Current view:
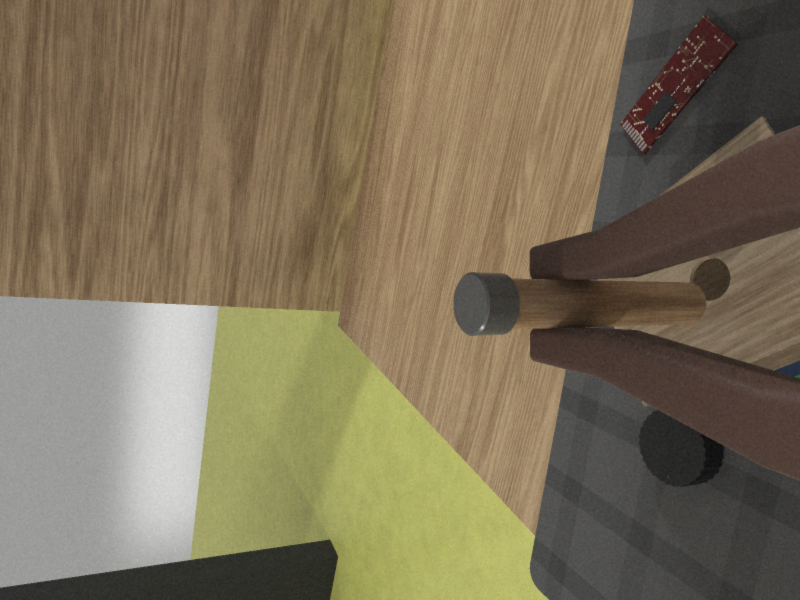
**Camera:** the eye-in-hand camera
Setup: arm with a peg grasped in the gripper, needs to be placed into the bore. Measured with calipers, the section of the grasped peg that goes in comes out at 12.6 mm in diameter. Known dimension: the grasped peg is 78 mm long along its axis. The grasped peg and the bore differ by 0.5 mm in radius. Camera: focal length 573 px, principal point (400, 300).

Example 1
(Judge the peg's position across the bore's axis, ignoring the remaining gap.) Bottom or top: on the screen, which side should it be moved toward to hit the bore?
top
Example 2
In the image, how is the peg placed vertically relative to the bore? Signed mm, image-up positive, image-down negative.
-8.0 mm
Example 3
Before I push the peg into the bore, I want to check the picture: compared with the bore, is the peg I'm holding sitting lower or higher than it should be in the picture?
lower
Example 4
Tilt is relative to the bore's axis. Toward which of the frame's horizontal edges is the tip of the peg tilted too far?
Toward the top edge
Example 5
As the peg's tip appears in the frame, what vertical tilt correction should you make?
Tip tilted down
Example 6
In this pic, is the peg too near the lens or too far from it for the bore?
Too near
